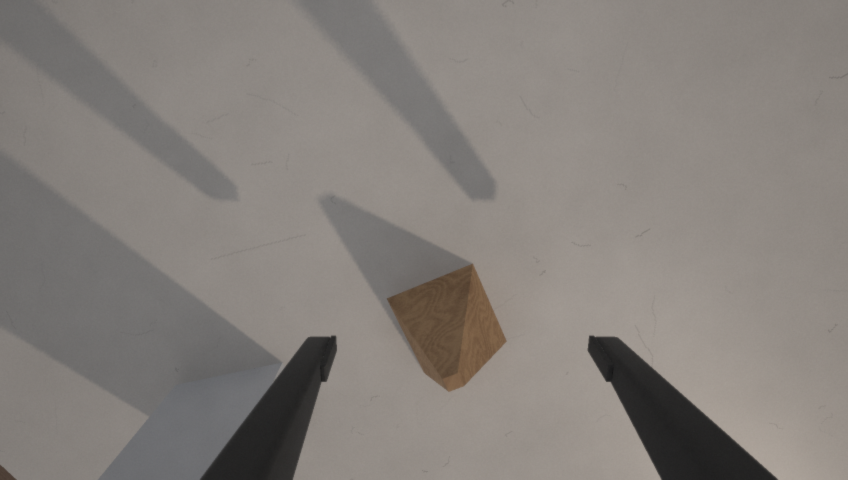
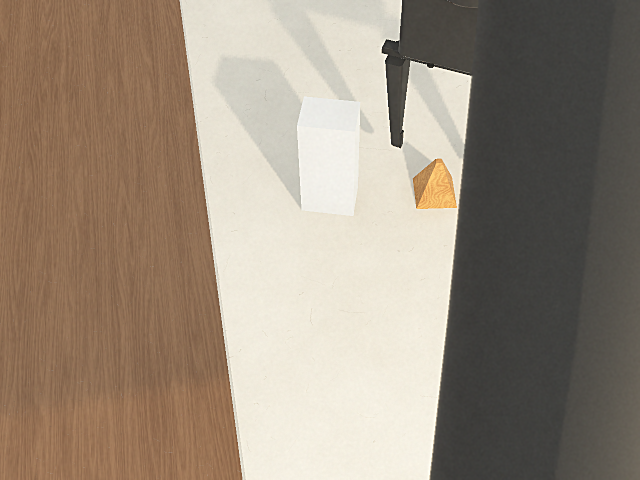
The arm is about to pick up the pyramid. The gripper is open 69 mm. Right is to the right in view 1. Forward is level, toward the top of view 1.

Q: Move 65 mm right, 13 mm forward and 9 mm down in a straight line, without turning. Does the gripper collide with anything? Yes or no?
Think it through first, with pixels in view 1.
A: Path of the gripper's tip: [462, 342] to [690, 284]
Height above the table: 31 mm to 22 mm
Nothing is in the way.
Answer: No
